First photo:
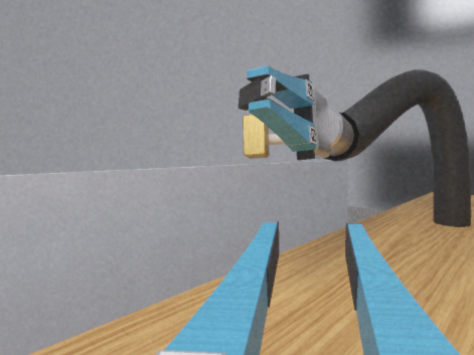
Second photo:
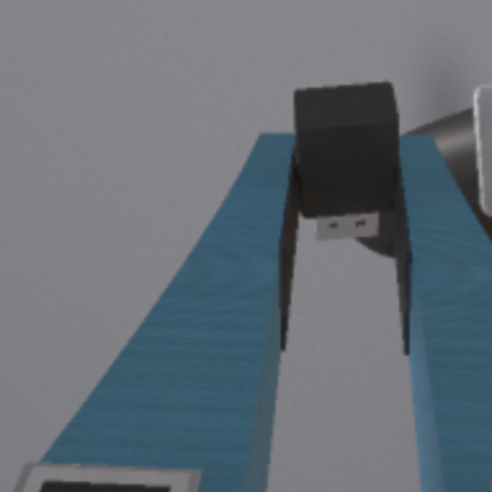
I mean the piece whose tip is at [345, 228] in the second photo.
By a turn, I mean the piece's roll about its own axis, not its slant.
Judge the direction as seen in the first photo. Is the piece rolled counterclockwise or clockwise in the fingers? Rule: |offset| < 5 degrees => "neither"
Clockwise

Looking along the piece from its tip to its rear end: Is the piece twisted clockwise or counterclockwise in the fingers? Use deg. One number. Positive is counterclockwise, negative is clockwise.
-7

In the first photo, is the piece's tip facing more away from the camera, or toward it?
Toward

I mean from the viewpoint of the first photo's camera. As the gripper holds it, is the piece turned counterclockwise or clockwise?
Clockwise
